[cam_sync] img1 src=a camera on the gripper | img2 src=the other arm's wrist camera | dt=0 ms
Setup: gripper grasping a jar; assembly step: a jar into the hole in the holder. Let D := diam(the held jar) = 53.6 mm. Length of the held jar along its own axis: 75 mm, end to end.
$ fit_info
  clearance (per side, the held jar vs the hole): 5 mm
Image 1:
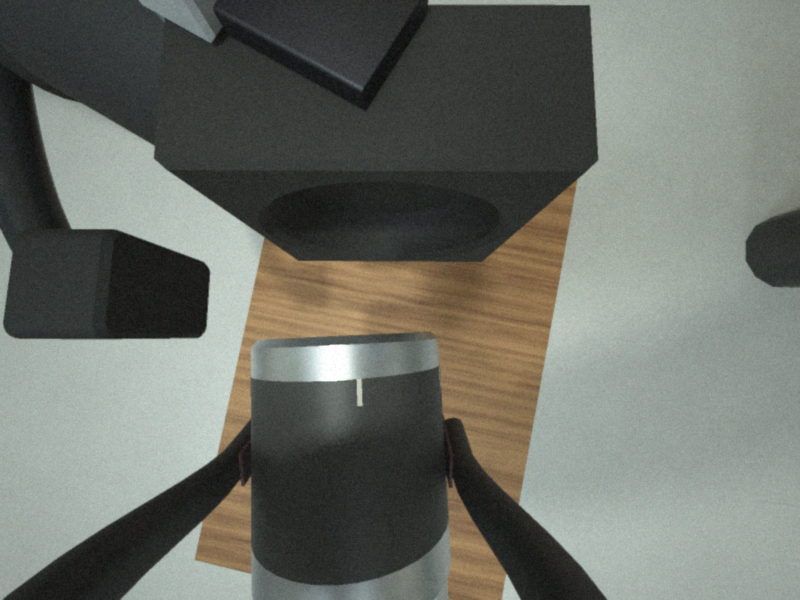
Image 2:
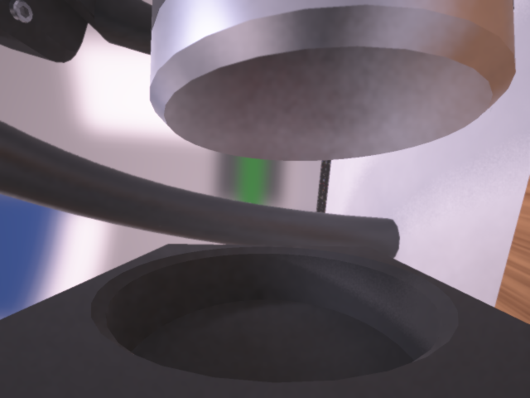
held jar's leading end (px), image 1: (348,335)
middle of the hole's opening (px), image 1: (385,234)
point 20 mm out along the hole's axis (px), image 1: (384,303)
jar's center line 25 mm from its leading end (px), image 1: (351,421)
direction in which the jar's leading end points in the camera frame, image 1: [-0.05, -0.99, 0.10]
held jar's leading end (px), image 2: (310,134)
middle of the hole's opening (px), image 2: (271,275)
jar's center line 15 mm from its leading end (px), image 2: (310,53)
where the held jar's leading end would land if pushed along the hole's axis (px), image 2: (308,294)
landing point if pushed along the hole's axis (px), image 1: (350,240)
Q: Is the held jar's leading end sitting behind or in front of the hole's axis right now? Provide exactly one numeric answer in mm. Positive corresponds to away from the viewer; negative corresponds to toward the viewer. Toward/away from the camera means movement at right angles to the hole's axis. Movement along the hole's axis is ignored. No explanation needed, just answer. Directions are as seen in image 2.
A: -10.6
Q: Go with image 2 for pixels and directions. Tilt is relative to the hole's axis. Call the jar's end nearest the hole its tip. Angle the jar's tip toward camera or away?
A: away
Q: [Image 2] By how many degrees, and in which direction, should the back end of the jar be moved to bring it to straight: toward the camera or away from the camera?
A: 3°, toward the camera
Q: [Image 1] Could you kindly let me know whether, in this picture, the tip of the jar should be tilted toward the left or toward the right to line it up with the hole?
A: The tip should be tilted toward the right.
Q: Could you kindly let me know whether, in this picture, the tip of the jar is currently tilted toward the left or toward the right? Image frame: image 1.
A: The tip is tilted toward the left.
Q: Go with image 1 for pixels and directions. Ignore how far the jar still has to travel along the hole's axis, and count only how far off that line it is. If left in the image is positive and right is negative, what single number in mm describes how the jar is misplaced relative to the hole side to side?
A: +10.4 mm
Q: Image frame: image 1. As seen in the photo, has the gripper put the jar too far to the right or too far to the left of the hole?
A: It has put it too far to the left.
